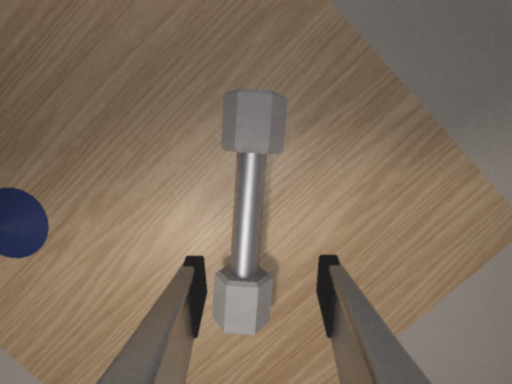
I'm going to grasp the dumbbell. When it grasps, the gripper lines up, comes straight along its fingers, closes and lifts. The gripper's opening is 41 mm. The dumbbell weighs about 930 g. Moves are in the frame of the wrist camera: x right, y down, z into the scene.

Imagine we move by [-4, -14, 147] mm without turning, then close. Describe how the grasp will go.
It's held firmly, and lifts cleanly.

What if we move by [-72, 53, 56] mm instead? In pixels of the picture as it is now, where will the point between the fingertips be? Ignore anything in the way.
[128, 344]

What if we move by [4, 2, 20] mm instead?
[270, 266]

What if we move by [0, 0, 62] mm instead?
[259, 245]

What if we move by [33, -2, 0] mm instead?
[349, 267]

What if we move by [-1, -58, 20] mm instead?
[257, 127]

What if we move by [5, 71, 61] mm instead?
[268, 372]

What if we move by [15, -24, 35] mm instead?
[292, 205]
